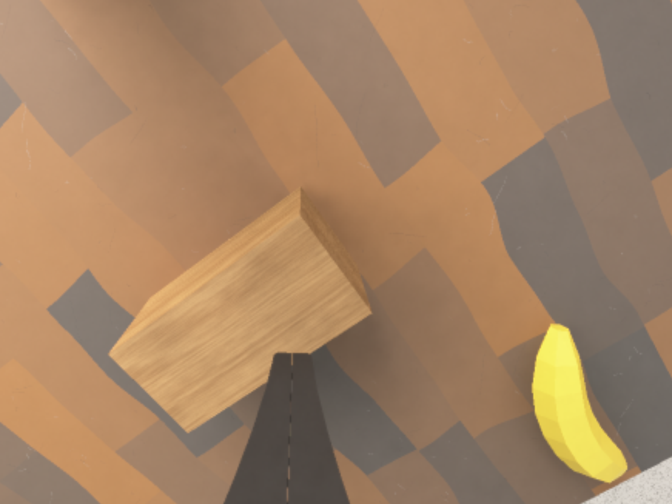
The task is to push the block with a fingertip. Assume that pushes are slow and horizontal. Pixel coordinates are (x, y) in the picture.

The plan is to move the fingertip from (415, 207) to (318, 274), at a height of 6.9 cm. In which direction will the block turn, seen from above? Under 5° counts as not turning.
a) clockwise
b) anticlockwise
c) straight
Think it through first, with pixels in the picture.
In the picture, it goes mostly left.
The center of mass is at (246, 304). Projected to the push's height, it's at (240, 329).
The push's line passes through the center of mass.
Pushing left, through the center of mass, slides it with almost no turn.
Answer: c
